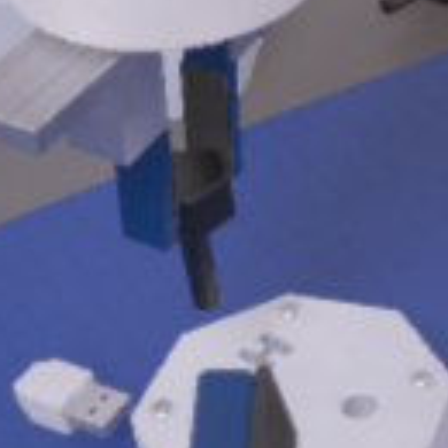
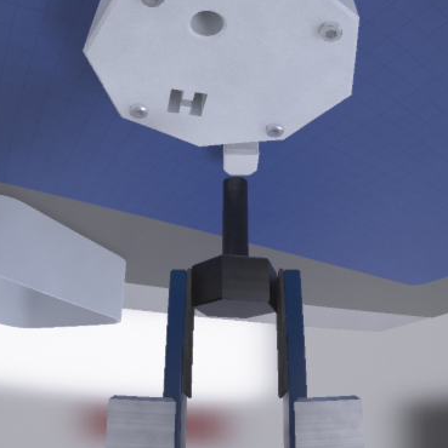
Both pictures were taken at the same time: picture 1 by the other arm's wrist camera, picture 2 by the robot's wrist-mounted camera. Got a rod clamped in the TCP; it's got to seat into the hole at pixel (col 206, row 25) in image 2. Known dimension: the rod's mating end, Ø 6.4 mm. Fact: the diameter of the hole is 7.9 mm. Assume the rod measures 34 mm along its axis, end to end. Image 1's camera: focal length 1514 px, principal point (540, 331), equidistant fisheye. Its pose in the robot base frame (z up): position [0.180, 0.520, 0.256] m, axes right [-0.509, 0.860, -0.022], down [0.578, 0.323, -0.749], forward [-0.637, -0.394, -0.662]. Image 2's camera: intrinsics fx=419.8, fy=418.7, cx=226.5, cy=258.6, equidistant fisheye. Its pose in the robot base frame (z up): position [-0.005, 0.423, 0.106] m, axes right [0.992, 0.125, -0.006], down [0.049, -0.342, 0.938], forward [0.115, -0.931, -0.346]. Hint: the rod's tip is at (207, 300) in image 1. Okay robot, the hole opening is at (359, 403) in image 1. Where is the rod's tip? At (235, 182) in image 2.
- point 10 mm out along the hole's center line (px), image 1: (354, 370)
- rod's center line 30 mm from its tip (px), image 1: (183, 188)
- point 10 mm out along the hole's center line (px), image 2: (205, 52)
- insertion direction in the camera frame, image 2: [0.01, -0.94, 0.35]
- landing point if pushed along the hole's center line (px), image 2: (234, 108)
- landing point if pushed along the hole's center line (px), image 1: (226, 387)

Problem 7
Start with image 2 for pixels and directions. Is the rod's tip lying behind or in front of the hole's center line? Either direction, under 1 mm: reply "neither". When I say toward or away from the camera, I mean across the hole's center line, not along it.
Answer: behind

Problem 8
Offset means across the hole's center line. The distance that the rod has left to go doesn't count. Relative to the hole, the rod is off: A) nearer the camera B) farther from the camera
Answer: B

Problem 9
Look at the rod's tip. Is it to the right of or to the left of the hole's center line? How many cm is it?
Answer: right, 0.8 cm
